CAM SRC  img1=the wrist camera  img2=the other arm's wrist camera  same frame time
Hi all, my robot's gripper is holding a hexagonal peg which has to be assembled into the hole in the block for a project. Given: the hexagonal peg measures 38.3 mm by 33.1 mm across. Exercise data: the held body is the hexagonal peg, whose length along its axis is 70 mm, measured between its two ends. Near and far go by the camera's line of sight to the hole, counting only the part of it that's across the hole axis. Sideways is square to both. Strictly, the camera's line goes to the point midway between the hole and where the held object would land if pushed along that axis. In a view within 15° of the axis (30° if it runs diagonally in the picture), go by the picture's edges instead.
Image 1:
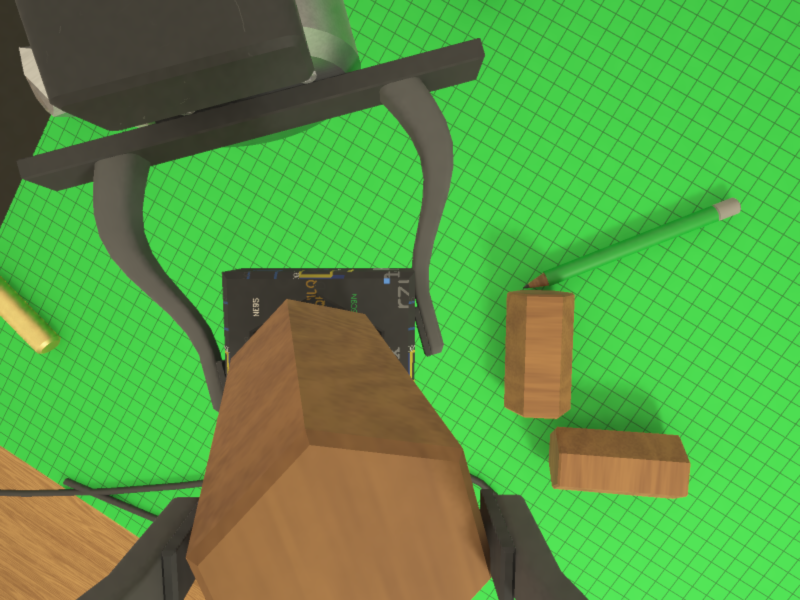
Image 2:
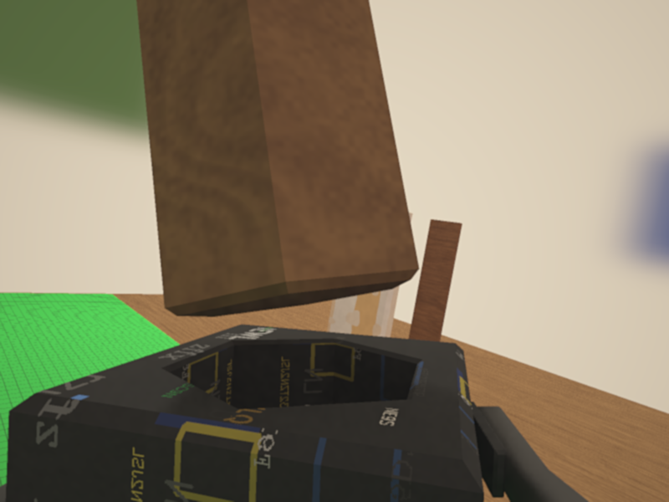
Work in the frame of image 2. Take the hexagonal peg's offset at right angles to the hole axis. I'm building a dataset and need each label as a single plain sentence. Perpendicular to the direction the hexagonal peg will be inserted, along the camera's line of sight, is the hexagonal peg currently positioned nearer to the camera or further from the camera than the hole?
It is positioned nearer to the camera.
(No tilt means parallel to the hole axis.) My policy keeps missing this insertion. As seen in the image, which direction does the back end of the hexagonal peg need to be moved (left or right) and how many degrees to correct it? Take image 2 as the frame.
Right, 10.2 degrees
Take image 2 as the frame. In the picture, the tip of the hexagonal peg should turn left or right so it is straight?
left
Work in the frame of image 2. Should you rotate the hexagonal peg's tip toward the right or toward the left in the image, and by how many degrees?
Toward the left, 10.2°
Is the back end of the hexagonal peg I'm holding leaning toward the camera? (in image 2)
No.
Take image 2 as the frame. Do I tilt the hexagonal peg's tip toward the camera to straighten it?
No.
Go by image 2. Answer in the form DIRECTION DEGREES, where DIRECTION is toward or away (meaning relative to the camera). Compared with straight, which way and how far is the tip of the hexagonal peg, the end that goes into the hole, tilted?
toward 10.0
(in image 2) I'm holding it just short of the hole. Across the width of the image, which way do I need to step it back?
To the right.
